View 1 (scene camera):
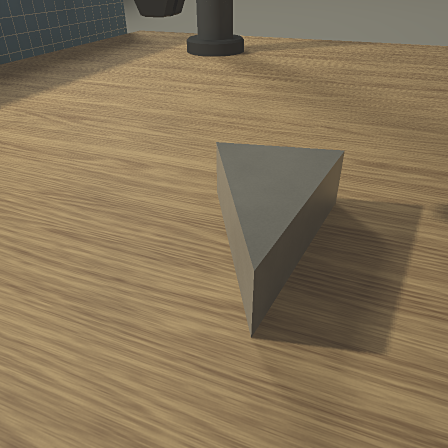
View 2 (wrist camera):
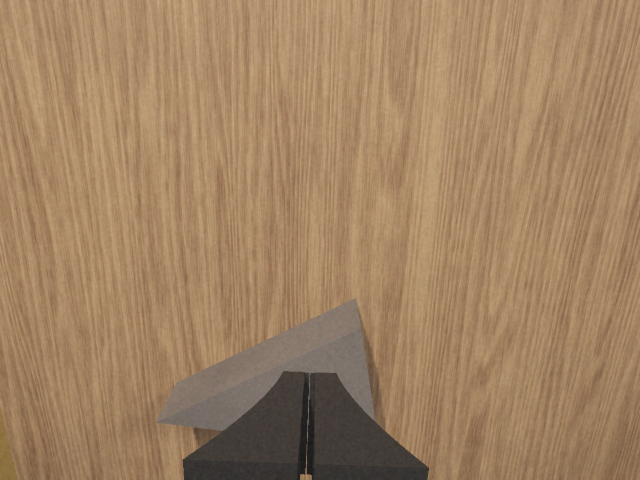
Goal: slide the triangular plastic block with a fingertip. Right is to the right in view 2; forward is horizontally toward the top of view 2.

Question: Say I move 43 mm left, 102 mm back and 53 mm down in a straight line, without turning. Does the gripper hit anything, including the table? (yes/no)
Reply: no
